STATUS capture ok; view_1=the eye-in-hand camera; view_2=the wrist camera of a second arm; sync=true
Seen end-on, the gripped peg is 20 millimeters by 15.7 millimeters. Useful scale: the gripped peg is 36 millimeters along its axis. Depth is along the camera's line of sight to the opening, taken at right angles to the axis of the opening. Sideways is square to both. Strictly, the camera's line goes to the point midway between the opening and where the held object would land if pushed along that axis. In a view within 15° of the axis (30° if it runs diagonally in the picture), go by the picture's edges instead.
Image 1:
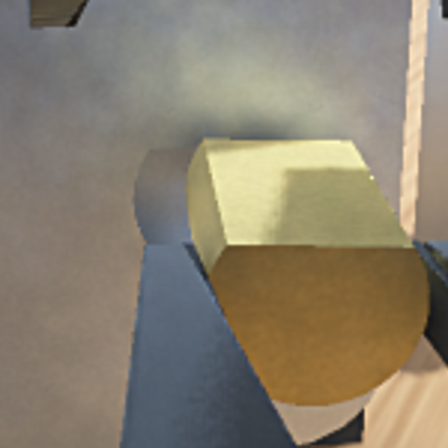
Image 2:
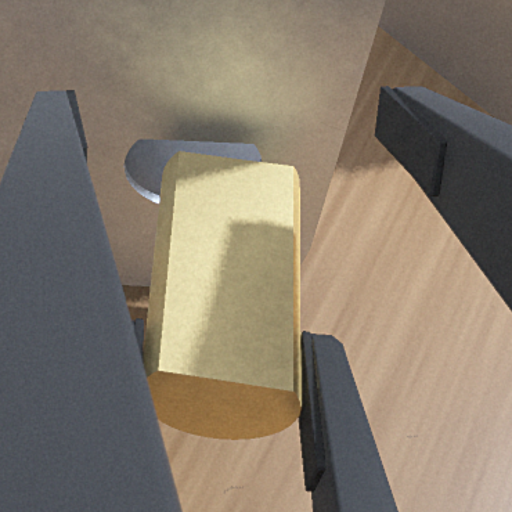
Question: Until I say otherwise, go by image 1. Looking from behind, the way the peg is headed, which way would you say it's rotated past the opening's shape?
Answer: Clockwise.
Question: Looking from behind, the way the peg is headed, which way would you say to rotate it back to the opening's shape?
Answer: Counterclockwise.
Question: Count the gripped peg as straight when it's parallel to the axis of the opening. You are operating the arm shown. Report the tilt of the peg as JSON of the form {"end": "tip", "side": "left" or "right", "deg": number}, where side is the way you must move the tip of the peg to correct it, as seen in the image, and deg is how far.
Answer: {"end": "tip", "side": "left", "deg": 4}
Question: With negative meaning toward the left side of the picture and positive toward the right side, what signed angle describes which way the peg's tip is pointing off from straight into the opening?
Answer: +4°
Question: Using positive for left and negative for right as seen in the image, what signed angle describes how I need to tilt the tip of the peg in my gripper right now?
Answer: 4°
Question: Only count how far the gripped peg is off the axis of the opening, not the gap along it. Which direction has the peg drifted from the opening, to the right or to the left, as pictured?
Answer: It has drifted to the right.
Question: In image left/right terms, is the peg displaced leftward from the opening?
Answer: No
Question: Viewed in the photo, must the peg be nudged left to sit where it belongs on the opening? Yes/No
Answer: Yes
